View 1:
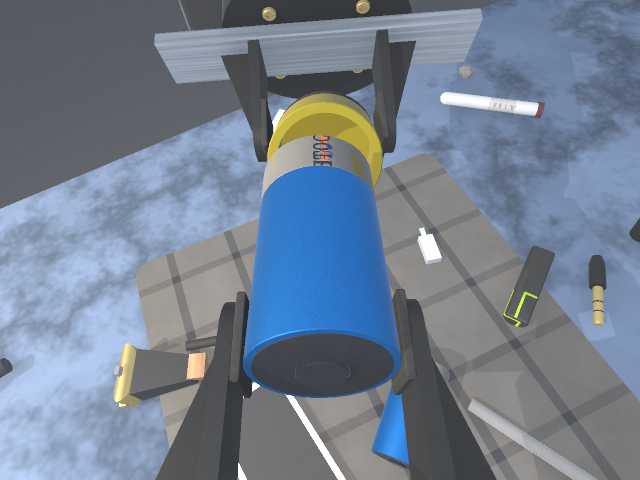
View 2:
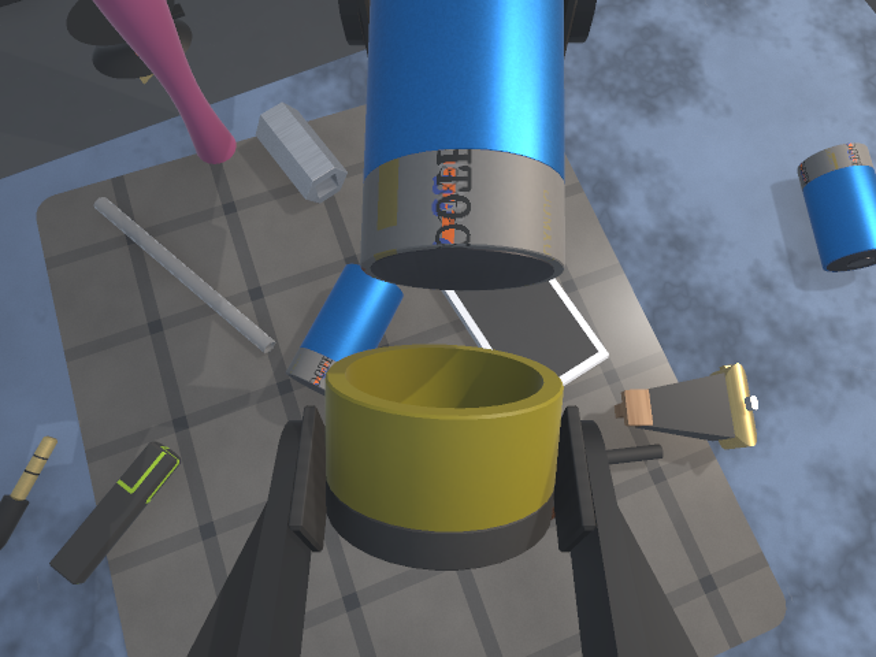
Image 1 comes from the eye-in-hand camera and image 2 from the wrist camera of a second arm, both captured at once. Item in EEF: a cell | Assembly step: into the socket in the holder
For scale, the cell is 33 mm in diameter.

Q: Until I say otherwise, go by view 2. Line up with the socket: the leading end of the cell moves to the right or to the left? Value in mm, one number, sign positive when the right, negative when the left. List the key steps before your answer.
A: Tip at (461,273), socket at (444,372)
Gap along the axis ≈ 17.1 mm
Pushed straight in, it lands at (456,373)
Its miss has a component of 12.7 px to the right
Scale that way ≈ 5.87 px/mm
Offset = 12.7 / 5.87 = 2.2 mm
Final answer: -2.2

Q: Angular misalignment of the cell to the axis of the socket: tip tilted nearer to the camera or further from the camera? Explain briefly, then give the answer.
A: If it were straight, the cell would be seen about 83° from end-on
It's seen about 102° from end-on
Its back end leans 102 - 83 = 19° further from the camera, so its tip points nearer to the camera
Final answer: nearer
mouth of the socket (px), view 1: (324,162)
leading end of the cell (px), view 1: (317,180)
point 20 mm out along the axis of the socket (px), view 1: (324,183)
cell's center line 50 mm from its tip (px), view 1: (321,323)
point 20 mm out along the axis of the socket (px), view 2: (449,254)
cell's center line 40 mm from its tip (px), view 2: (465,44)
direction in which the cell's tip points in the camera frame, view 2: [-0.02, 0.99, -0.11]
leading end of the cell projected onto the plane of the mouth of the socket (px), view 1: (318,163)
